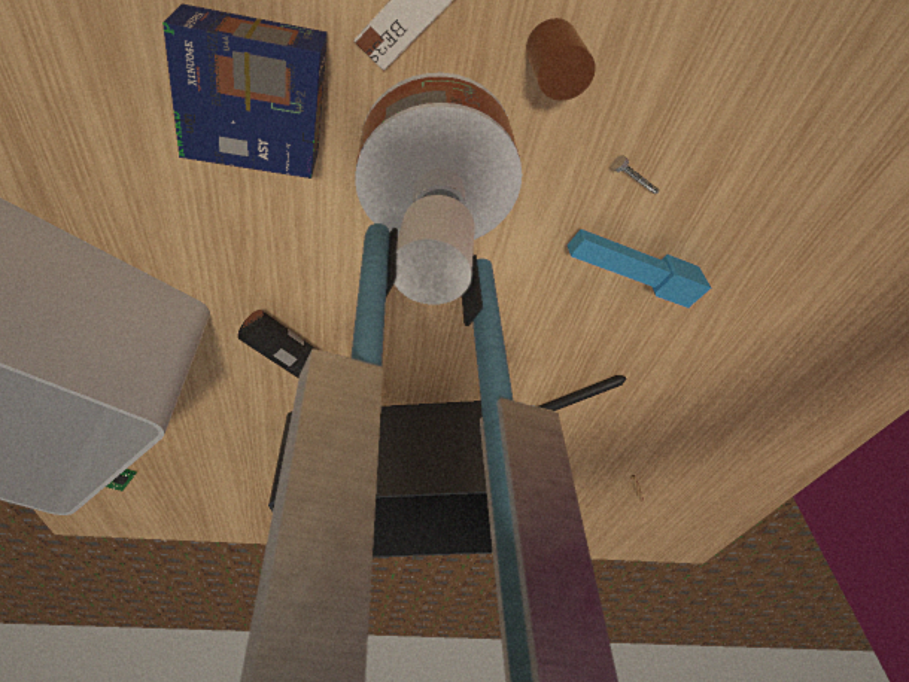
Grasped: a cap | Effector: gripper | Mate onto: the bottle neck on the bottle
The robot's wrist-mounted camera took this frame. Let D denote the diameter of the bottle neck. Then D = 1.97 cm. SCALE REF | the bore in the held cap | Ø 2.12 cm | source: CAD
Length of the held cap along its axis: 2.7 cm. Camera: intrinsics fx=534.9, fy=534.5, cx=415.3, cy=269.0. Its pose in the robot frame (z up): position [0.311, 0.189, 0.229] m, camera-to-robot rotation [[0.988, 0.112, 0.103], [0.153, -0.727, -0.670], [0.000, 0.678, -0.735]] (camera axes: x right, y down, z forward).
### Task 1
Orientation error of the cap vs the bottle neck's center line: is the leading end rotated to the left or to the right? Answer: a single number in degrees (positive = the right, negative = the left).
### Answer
7
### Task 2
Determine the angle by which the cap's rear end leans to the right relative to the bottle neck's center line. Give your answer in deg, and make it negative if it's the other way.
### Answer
-7
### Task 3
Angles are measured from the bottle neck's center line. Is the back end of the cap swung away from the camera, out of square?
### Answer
No
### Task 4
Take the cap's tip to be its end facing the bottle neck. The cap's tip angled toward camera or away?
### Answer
away
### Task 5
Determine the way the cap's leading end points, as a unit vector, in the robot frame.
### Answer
[0.14, -0.08, -0.99]
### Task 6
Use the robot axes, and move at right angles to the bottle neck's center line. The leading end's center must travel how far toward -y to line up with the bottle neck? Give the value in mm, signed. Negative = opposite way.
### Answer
4.7
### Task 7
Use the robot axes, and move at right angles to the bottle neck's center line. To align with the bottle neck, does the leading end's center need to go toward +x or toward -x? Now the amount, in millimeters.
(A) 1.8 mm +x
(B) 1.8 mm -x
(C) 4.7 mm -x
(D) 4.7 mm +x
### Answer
A
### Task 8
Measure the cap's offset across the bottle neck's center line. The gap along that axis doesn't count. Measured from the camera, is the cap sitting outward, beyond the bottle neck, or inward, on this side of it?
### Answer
Inward
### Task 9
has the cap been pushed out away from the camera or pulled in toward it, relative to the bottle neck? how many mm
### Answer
pulled in toward the camera, 5.0 mm
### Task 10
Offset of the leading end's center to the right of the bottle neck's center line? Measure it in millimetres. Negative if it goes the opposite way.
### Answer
-0.7
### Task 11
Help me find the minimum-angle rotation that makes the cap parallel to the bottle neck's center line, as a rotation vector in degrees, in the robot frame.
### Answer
[5, 8, 0]
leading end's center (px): (438, 226)
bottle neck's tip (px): (439, 207)
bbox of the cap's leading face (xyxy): [403, 194, 474, 255]
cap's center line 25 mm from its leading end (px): (430, 270)
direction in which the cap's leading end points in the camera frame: [0.13, -0.59, 0.80]
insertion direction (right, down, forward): [0.00, -0.68, 0.74]
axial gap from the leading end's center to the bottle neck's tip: 17.9 mm
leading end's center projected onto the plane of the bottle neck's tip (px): (437, 196)
